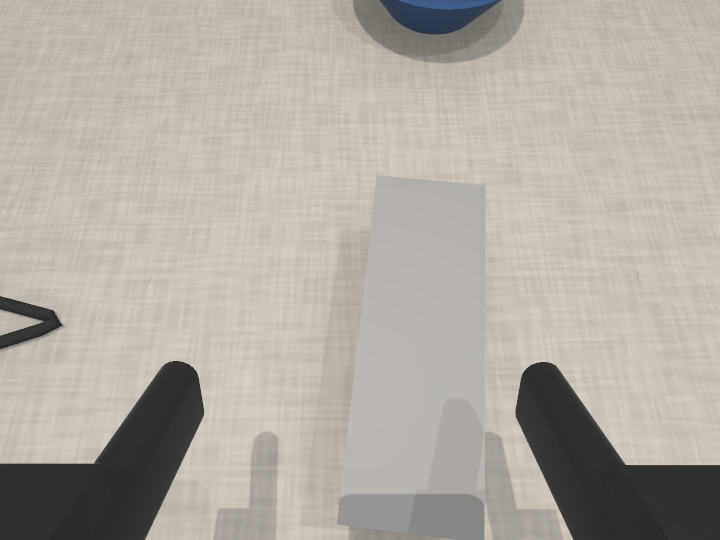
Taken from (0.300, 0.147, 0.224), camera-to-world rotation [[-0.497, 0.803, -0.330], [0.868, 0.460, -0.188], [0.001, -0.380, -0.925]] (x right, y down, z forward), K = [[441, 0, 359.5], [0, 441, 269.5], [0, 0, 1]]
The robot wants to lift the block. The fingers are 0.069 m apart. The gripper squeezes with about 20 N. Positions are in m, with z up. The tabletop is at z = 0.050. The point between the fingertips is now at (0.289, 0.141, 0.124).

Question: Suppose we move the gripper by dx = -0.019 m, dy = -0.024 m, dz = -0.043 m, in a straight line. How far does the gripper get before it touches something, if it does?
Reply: About 0.032 m

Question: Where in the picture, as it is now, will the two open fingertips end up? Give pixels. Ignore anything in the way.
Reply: (221, 319) and (427, 320)

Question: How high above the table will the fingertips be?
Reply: 0.031 m

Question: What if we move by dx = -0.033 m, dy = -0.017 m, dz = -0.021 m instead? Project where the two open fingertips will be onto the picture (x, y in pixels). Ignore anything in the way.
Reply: (248, 269) and (480, 270)

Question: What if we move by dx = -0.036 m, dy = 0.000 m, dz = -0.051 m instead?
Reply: (313, 317) and (507, 318)
